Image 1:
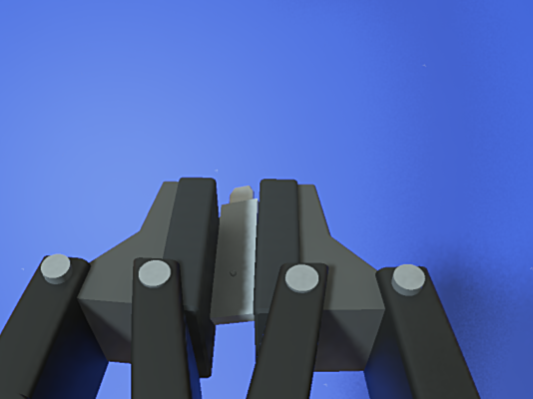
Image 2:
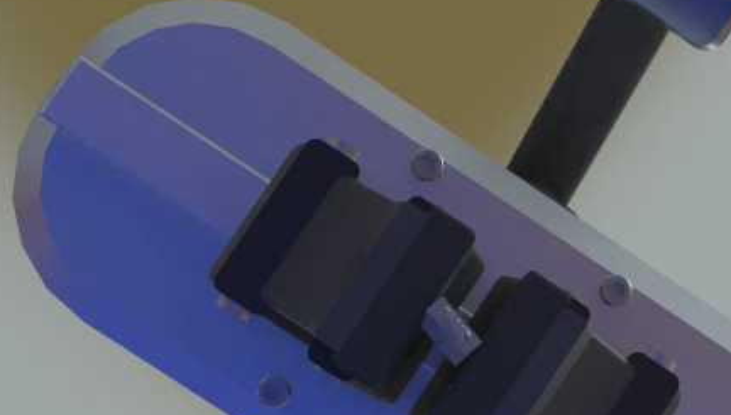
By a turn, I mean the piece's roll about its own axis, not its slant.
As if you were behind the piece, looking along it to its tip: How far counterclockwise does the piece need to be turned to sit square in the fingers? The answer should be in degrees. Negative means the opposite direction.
-16
